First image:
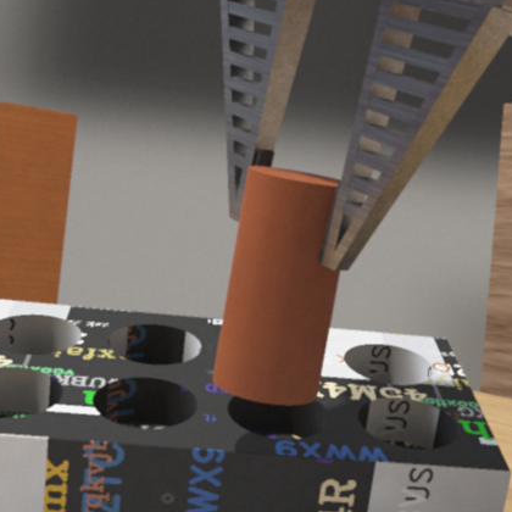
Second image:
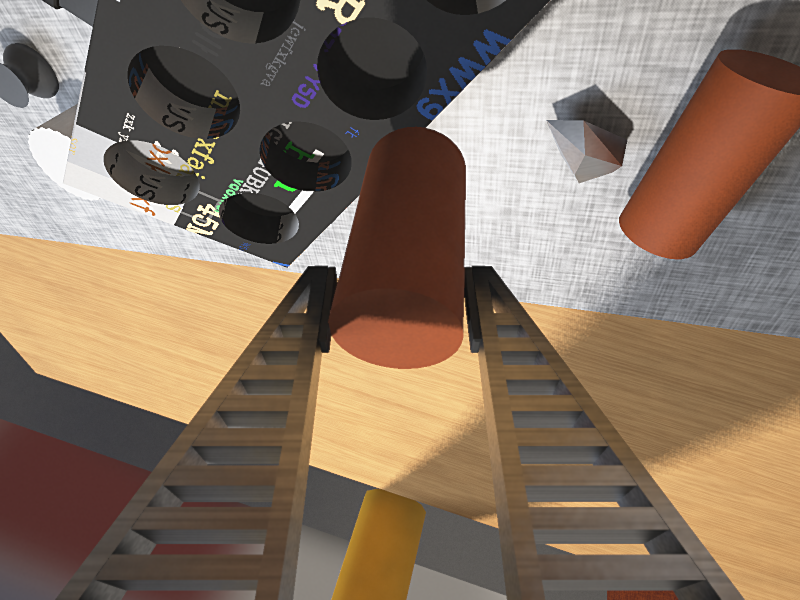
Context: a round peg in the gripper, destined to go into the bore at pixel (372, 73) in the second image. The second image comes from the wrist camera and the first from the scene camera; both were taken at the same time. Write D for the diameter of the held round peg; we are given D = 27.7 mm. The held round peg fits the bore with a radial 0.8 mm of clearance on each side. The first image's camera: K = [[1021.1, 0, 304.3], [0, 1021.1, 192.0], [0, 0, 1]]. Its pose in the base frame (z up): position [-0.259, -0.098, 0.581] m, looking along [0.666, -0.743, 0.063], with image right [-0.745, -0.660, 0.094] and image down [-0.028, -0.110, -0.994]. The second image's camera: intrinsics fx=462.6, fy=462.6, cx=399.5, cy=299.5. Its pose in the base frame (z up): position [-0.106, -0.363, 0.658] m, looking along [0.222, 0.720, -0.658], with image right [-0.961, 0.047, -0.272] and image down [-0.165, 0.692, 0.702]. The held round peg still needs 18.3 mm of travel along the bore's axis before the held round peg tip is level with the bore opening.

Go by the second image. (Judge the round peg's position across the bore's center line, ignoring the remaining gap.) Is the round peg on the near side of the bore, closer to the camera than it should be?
No
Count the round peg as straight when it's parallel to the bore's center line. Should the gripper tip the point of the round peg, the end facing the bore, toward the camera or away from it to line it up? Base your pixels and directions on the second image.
Toward the camera
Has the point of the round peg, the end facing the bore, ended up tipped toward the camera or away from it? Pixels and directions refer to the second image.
Away from it
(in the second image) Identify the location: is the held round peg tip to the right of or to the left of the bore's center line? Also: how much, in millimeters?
right, 12 mm
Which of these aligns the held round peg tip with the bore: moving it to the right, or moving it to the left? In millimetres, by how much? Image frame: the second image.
left, 12 mm
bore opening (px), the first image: [278, 412]
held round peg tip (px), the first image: [265, 386]
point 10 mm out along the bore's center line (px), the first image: [282, 380]
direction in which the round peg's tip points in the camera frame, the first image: [-0.17, 0.98, 0.10]
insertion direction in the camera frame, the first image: [-0.13, 0.95, 0.28]
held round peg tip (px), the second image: [416, 172]
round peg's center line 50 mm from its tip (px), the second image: [398, 311]
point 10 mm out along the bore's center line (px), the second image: [371, 97]
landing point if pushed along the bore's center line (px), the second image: [415, 128]
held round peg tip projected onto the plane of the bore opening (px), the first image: [257, 448]
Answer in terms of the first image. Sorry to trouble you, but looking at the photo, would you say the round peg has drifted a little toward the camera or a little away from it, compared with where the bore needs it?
toward
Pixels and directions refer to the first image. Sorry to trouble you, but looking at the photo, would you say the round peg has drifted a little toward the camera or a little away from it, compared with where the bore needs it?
toward
